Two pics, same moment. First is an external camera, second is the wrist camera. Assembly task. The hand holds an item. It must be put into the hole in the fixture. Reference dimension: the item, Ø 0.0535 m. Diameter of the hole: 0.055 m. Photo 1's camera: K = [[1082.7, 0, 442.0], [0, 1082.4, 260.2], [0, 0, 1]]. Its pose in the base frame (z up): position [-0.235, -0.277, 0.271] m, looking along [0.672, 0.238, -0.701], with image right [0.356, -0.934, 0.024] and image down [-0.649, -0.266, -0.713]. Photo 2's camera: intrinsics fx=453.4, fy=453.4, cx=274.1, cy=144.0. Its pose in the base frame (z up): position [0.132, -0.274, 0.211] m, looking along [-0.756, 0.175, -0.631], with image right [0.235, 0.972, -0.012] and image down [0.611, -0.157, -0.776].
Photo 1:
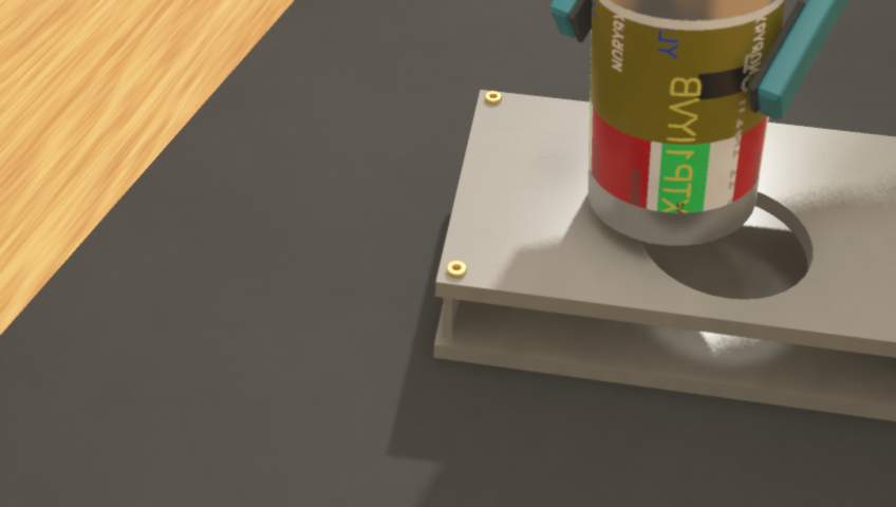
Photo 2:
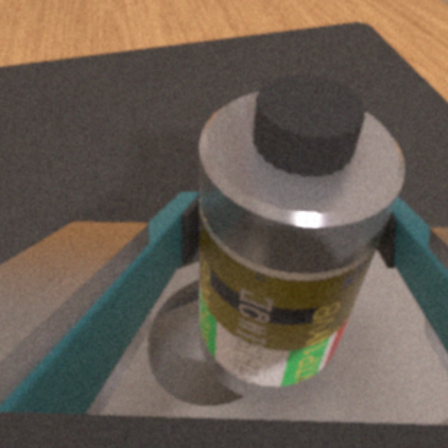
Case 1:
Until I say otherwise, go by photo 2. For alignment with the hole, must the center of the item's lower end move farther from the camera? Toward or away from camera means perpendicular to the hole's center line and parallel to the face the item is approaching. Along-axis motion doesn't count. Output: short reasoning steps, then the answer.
Photo 2: leading end at (267, 331), hole at (216, 333)
Photo 1: leading end at (670, 197), hole at (725, 237)
Let g be the gap along the axis, d the offset away from photo 2's camera, and s the offset to the right in photo 2
s ≈ 20.6 mm
In photo 2 it looks -4.0 mm out along the axis: 0.49 g + 0.87 d - 0.09 s = -4.0
In photo 1 it looks 7.9 mm out along the axis: 0.75 g - 0.66 d + 0.05 s = 7.9
Solving: g = 4.7 mm, d = -5.1 mm
So: yes
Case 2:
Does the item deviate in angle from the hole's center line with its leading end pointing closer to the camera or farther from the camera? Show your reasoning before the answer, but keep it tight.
Leading end at (267, 331)
50 mm back along its center line: (282, 253)
If it were straight, that would be at (264, 251)
The difference has a component of 3.4 px closer to the camera
At about 2.52 px/mm, that's 3.4 / 2.52 = 1.3 mm
Its tail end leans asin(1.3 / 50) = 1° that way, so its leading end points farther from the camera
So: farther
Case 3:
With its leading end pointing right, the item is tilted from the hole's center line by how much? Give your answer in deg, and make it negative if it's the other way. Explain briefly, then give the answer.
Leading end at (267, 331)
50 mm back along its center line: (282, 253)
If it were straight, that would be at (264, 251)
The difference has a component of 17.4 px right
At about 3.06 px/mm, that's 17.4 / 3.06 = 5.7 mm
Its tail end leans asin(5.7 / 50) = 7° that way, so its leading end points left
So: -7
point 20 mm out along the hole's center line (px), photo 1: (738, 189)
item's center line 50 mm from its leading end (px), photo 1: (682, 62)
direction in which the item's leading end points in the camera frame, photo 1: [0.07, 0.76, 0.65]
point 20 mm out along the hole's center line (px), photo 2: (211, 306)
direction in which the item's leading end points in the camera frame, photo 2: [-0.11, 0.77, 0.63]
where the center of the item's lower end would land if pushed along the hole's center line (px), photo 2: (268, 337)
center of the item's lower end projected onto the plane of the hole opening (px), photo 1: (667, 208)
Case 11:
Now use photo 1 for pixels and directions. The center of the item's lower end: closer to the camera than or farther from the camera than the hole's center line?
farther
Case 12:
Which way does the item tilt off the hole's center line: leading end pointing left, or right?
right
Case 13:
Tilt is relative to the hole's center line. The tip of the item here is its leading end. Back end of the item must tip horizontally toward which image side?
Right
